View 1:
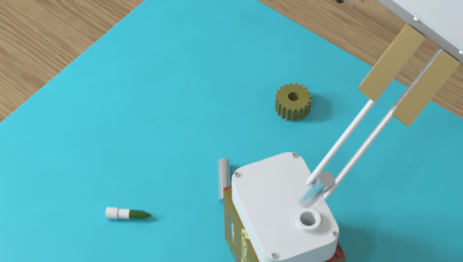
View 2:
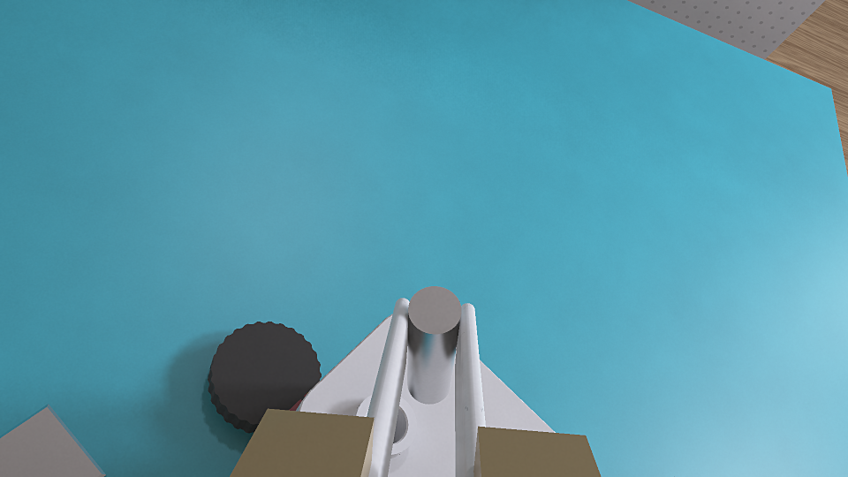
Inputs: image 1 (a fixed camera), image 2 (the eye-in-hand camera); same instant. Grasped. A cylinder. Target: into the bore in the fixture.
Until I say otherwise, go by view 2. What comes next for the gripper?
Tilt the cylinder's back end 18.0 deg right, pivoting on its leading end. Shift the cylinder 2.9 mm left and 2.5 mm toward the bottom of the picture. Then slide it straight in.
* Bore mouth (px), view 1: [308, 218]
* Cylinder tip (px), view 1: [305, 200]
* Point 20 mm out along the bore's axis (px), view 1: [310, 204]
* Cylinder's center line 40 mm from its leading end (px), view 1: [326, 179]
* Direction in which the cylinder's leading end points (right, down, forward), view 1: [-0.26, 0.42, 0.87]
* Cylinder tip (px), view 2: [429, 383]
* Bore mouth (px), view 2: [386, 422]
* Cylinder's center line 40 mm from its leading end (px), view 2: [434, 311]
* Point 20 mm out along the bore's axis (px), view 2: [409, 399]
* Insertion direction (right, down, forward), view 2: [-0.33, 0.49, 0.81]
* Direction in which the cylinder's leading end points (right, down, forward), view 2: [-0.02, 0.53, 0.85]
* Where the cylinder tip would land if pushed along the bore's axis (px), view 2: [396, 415]
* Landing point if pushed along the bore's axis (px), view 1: [303, 219]

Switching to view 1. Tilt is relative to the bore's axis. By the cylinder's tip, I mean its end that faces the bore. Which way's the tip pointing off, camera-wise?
Away from the camera.
